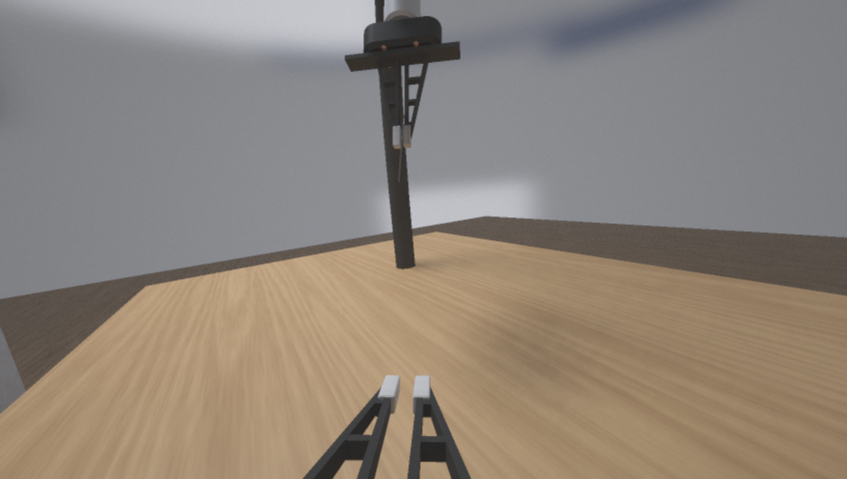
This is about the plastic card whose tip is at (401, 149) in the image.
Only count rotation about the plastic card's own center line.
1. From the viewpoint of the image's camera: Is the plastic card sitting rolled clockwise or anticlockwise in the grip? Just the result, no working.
clockwise

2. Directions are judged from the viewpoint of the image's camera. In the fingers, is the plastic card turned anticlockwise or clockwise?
clockwise

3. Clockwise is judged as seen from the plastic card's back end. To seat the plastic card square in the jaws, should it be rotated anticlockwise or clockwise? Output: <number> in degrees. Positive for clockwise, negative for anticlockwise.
11.4

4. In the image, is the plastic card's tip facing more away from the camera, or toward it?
toward
